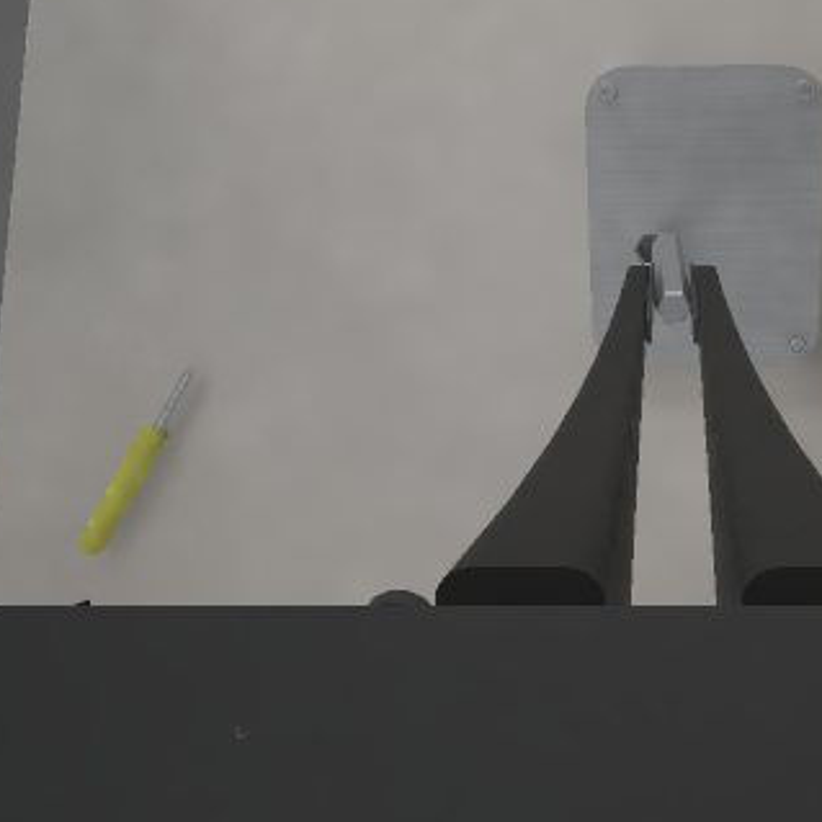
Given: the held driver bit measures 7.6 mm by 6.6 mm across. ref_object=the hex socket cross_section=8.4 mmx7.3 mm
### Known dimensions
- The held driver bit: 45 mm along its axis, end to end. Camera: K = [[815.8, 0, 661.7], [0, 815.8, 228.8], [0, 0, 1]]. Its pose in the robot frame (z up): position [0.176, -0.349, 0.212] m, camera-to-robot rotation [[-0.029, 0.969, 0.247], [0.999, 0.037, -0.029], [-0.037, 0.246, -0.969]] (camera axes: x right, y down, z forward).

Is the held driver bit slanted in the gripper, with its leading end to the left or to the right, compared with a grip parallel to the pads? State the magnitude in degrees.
2 degrees left
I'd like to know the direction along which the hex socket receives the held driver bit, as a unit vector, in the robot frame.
[0.00, 0.00, -1.00]
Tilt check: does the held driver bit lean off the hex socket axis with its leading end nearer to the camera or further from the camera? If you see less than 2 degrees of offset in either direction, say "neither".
neither
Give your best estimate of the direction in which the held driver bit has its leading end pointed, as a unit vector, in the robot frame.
[-0.01, -0.06, -1.00]
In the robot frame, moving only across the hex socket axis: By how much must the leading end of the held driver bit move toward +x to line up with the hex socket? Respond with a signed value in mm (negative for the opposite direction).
2.6
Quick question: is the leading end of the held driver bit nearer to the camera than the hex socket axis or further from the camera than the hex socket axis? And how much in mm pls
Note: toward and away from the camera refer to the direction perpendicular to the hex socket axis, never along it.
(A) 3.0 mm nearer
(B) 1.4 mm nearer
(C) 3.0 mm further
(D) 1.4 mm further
A
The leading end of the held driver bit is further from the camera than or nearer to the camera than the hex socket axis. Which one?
Nearer
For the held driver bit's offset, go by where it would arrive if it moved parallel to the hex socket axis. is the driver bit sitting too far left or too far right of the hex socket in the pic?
too far right
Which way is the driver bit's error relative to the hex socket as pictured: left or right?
Right
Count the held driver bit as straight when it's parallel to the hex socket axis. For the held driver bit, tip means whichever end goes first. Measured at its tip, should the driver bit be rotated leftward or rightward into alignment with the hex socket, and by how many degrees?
Rightward, 4°
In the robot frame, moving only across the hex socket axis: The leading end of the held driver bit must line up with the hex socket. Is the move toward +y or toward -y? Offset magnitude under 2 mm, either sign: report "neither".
-y
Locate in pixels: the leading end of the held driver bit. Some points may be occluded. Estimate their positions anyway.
[666, 245]
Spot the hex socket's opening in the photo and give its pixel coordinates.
[653, 250]
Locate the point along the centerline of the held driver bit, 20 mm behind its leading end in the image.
[669, 269]
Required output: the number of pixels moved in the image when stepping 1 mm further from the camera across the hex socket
3.7
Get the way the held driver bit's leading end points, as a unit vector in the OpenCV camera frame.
[-0.02, -0.26, 0.97]
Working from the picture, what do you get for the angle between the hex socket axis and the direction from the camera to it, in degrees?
16
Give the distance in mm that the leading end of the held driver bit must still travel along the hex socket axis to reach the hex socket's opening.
3.5 mm
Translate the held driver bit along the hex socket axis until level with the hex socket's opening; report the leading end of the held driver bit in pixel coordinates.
[667, 241]
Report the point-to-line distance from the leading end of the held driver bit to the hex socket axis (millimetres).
4.4
